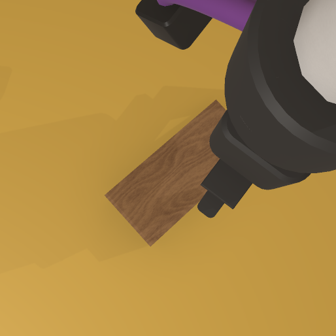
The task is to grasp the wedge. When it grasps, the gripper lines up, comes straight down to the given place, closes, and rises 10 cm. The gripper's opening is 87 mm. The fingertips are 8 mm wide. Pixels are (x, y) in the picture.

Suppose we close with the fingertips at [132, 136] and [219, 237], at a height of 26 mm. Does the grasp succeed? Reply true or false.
false
